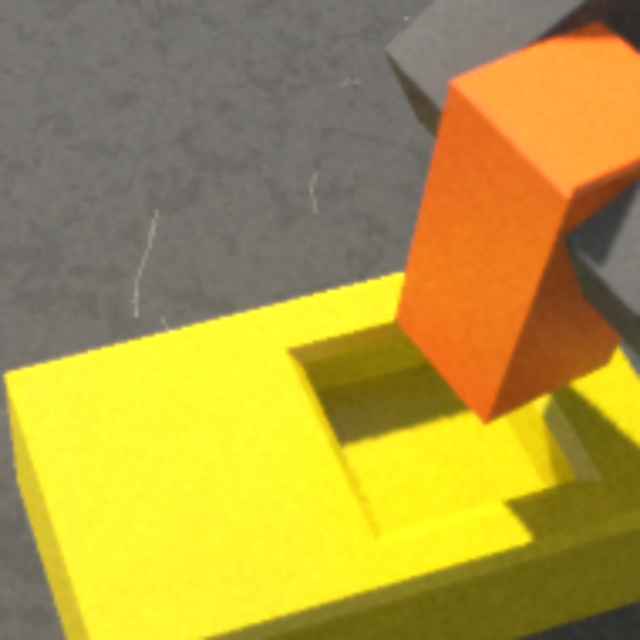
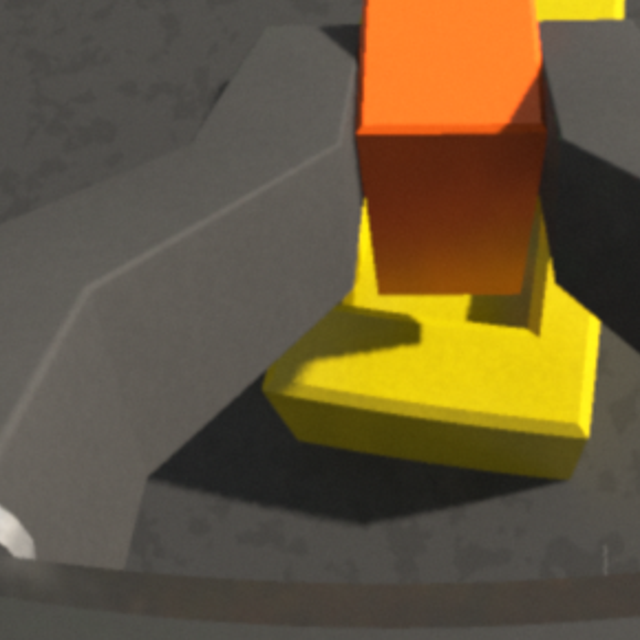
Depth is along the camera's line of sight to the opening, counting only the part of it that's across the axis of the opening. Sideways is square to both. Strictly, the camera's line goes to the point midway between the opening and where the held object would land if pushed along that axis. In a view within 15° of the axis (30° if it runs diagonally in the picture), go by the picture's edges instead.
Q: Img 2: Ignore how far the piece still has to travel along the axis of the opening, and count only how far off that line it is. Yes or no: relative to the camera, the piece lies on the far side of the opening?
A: No
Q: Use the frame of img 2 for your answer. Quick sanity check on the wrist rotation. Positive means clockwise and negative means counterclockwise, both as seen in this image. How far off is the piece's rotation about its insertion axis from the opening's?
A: -10.2°
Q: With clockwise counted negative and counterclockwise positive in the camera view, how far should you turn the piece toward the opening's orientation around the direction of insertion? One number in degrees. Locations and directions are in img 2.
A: -10.2°
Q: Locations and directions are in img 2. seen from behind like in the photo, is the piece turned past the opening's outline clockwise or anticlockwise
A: anticlockwise
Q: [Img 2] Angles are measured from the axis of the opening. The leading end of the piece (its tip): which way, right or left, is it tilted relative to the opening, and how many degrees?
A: Left, 2.2°
